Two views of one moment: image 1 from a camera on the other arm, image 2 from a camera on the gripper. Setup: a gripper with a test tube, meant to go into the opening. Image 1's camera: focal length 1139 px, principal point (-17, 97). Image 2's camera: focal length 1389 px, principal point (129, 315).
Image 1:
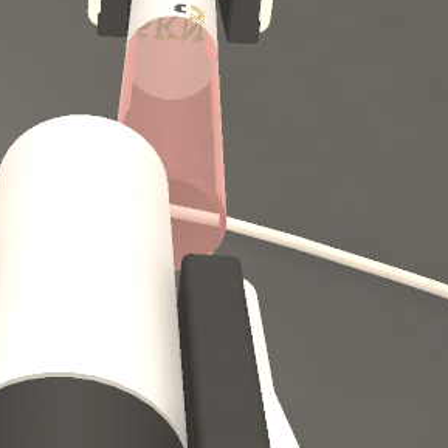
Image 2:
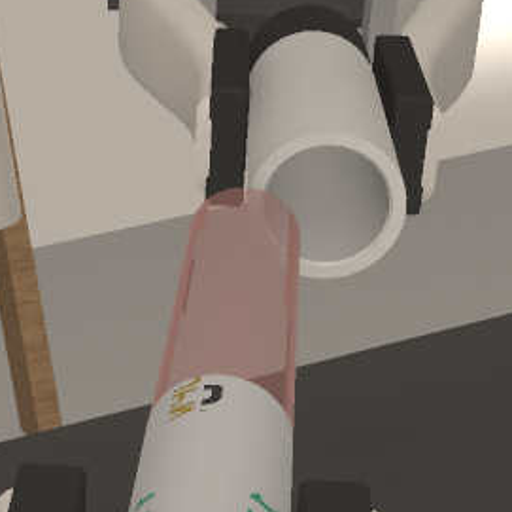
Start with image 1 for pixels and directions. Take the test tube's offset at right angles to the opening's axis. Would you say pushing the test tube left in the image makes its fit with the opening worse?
No
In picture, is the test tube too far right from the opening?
Yes
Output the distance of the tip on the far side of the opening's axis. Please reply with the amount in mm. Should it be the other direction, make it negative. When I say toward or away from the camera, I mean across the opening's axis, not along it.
+6
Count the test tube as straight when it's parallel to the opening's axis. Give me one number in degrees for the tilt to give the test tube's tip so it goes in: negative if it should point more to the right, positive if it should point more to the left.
-3°
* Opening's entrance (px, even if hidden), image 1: (81, 190)
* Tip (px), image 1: (165, 225)
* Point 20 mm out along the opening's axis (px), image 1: (85, 121)
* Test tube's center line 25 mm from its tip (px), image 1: (168, 138)
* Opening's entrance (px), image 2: (326, 207)
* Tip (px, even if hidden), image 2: (244, 236)
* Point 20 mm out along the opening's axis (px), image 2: (335, 266)
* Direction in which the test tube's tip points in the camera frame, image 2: [0.12, -0.46, 0.88]
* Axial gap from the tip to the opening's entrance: 1 mm
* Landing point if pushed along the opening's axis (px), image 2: (244, 234)
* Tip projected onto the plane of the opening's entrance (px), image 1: (165, 227)
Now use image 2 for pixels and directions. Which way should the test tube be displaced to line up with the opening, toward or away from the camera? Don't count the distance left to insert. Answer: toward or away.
toward
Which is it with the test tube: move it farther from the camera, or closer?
Move it closer to the camera, 3 mm.
